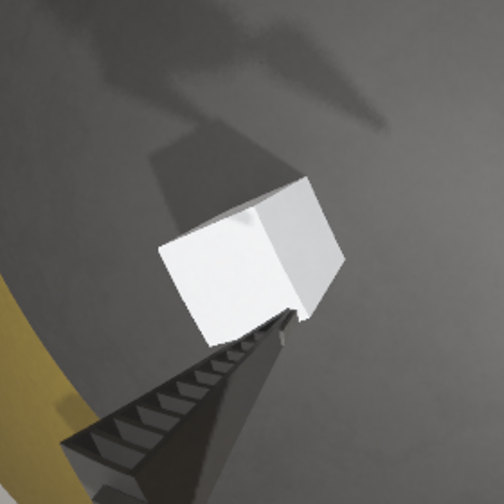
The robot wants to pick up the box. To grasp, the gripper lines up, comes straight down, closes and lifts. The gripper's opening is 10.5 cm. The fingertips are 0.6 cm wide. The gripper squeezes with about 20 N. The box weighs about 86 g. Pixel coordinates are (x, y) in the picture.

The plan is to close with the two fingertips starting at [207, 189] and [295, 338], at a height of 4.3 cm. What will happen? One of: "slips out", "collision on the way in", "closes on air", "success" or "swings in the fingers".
success
